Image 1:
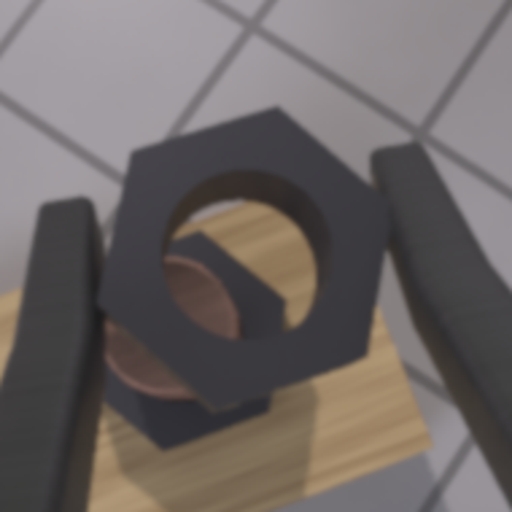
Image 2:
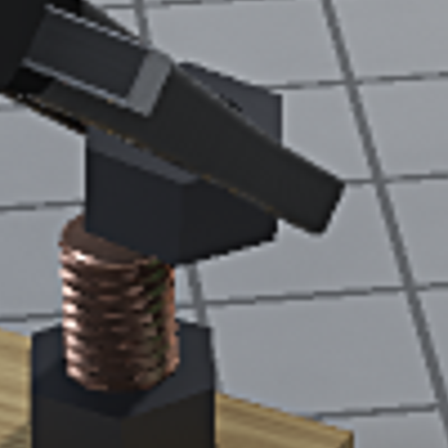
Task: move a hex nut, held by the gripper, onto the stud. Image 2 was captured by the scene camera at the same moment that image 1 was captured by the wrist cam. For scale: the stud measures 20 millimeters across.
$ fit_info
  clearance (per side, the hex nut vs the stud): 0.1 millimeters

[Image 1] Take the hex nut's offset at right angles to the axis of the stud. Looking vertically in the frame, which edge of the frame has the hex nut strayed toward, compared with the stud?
The top edge
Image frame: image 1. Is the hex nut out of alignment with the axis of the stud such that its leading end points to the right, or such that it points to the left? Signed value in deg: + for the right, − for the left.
-5
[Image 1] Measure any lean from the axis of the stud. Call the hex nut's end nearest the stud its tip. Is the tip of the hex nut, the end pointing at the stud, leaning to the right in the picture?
No
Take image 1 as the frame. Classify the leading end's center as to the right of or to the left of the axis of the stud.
right
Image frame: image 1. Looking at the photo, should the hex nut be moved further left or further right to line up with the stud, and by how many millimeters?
Further left, 10 mm
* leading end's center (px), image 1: [239, 275]
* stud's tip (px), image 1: [165, 324]
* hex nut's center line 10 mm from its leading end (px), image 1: [244, 263]
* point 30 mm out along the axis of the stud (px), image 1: [139, 298]
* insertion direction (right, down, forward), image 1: [-0.08, 0.15, 0.99]
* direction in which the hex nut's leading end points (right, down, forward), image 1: [-0.17, 0.16, 0.97]
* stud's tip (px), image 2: [116, 232]
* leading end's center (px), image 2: [180, 205]
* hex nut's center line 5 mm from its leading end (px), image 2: [181, 181]
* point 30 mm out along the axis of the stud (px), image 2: [110, 78]
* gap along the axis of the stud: 8 mm
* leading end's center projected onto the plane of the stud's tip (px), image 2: [181, 245]
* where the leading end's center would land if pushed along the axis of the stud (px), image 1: [241, 283]
